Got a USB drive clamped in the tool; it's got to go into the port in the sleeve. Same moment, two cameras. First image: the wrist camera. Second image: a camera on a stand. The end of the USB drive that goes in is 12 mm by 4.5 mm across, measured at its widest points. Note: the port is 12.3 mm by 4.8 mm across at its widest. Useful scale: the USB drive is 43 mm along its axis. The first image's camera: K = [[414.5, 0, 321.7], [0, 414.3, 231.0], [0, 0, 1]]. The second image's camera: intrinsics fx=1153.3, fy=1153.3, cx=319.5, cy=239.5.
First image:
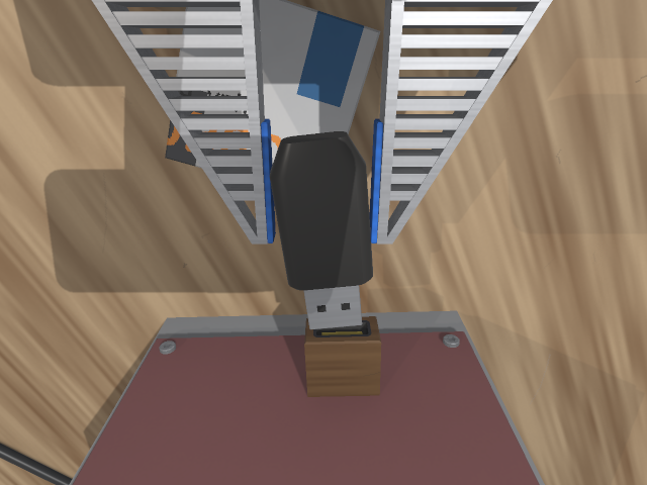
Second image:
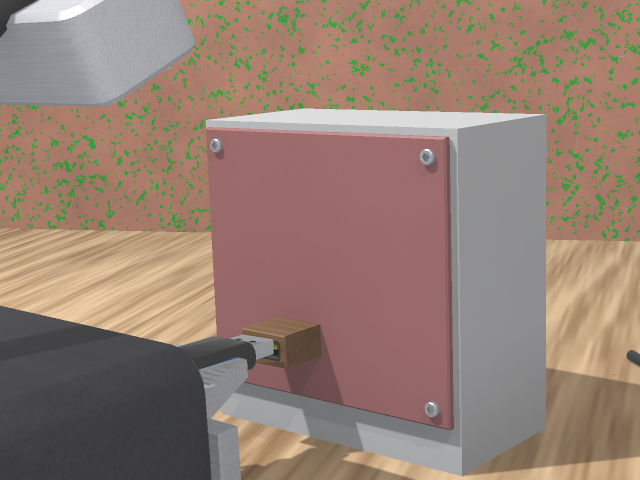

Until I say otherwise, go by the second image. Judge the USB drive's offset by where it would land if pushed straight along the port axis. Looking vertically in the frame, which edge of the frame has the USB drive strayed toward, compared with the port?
The top edge

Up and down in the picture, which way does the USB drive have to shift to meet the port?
Down

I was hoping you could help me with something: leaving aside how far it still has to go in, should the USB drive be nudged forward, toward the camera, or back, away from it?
back

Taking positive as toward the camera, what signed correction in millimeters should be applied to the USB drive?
-2.3 mm

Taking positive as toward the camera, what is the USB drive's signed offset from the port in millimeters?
+2.3 mm

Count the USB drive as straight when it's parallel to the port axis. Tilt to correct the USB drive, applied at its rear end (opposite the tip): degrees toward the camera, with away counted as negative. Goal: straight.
-4.9°

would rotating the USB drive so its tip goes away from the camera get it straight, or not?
no
